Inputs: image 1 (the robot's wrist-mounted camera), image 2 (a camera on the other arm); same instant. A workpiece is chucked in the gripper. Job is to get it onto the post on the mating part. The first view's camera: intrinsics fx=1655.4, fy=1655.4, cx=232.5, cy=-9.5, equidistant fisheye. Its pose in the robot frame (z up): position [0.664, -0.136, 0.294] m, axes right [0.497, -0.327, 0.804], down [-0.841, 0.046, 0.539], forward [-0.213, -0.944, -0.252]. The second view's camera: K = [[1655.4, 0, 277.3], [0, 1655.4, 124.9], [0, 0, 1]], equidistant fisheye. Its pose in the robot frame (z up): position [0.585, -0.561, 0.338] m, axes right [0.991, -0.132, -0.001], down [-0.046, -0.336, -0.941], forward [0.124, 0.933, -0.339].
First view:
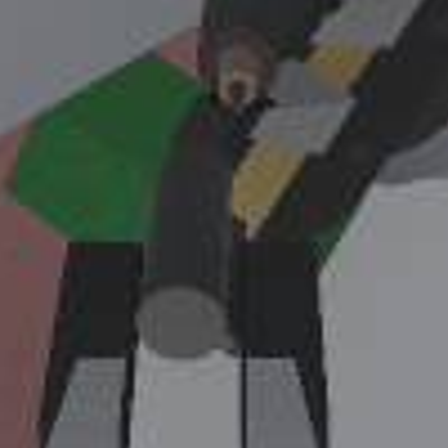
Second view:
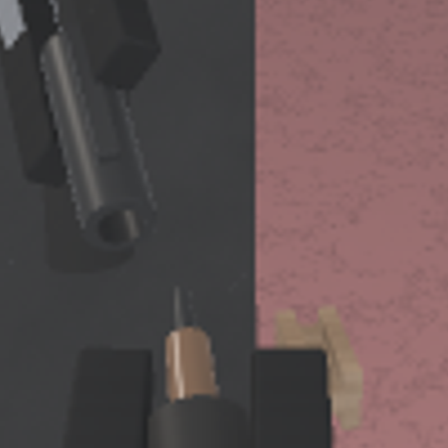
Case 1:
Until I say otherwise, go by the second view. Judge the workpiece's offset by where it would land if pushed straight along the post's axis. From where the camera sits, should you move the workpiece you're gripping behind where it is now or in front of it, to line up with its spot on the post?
In front
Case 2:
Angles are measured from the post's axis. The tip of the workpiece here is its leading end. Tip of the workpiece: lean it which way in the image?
Left
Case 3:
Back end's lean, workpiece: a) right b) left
b
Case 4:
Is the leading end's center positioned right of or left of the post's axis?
Left
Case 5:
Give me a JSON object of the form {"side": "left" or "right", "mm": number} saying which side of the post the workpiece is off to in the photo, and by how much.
{"side": "left", "mm": 7.3}
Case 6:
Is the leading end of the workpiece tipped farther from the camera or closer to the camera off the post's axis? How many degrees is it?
Farther, 5°
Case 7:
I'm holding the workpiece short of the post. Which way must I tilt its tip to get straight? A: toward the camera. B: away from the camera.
A
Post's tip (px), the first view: [236, 108]
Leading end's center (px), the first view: [193, 176]
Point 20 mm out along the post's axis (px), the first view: [235, 153]
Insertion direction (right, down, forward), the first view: [0.01, -0.24, 0.97]
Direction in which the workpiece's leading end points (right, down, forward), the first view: [0.02, -0.39, 0.92]
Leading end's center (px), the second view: [120, 226]
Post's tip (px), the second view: [181, 290]
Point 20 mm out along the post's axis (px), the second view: [169, 187]
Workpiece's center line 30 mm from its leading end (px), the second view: [82, 81]
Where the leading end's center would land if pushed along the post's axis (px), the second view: [127, 306]
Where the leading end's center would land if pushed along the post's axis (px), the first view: [197, 140]
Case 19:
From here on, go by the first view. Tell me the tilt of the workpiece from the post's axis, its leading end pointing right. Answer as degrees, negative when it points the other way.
0
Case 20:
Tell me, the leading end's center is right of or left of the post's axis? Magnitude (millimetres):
Left, 5.5 mm
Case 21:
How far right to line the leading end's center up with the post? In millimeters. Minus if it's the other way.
5.5
